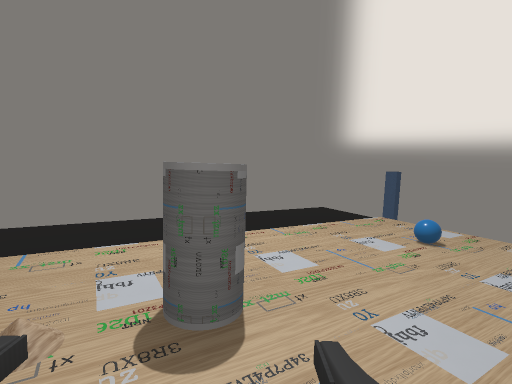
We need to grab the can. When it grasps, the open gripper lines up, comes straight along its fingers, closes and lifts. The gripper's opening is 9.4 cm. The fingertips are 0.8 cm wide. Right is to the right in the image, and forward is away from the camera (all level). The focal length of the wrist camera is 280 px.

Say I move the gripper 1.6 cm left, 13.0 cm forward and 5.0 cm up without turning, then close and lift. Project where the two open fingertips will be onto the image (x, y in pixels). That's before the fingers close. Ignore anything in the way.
(140, 175) and (262, 179)

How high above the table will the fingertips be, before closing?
11.1 cm

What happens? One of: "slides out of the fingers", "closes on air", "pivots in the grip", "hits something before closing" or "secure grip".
secure grip
